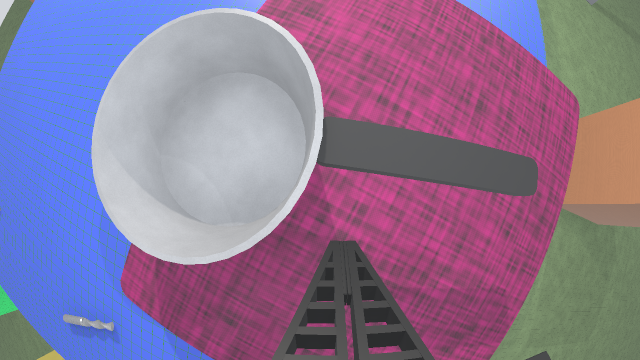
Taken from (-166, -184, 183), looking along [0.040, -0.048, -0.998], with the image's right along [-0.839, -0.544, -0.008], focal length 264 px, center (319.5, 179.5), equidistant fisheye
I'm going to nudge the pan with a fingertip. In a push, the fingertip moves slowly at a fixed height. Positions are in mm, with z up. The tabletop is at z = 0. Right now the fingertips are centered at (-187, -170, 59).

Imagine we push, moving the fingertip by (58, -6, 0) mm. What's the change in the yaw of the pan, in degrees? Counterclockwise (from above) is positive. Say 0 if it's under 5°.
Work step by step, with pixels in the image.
The push goes from (342, 246) to (247, 169).
In the image, it goes mostly left.
The center of mass is at (224, 140). Projected to the push's height, it's at (203, 127).
The push's line passes through the center of mass.
Pushing left, through the center of mass, slides it with almost no turn.
Answer: 0
